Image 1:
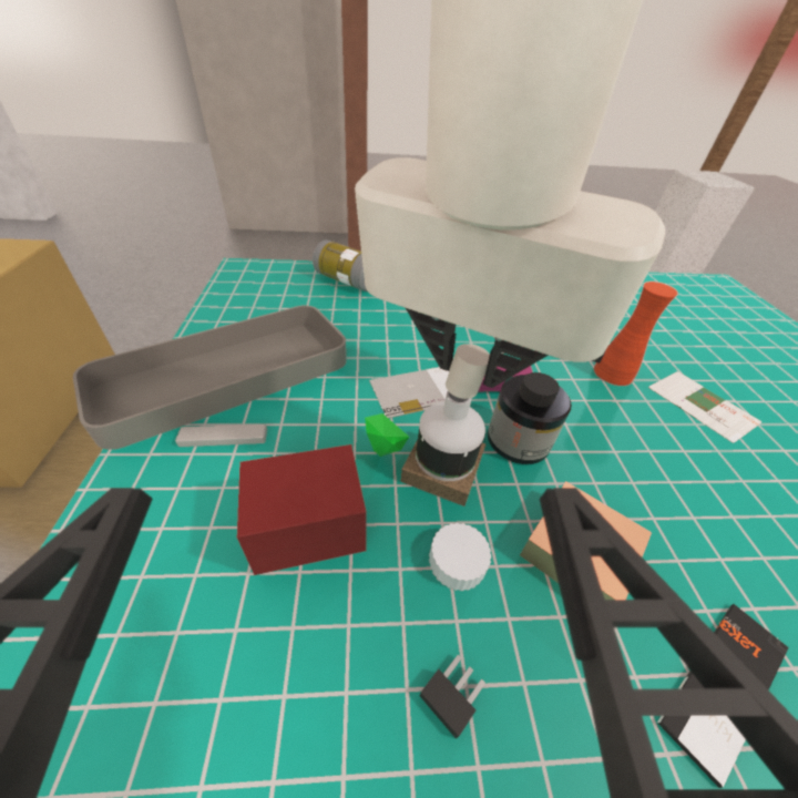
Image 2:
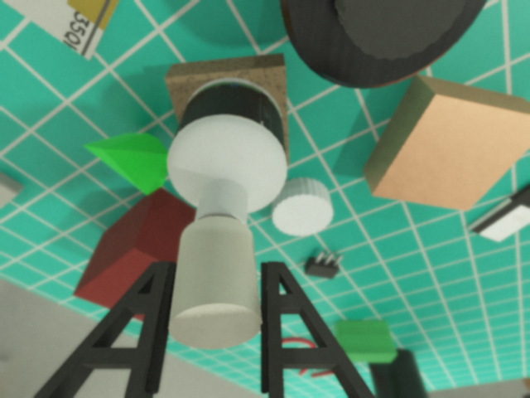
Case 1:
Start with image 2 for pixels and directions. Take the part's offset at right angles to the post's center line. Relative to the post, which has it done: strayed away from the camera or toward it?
toward
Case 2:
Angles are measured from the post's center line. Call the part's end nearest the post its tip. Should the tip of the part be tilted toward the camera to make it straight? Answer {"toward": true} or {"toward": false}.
{"toward": true}
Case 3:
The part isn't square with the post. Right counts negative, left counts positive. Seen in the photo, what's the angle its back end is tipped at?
-5°
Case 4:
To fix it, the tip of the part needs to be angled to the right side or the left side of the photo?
It needs to be angled to the right side.
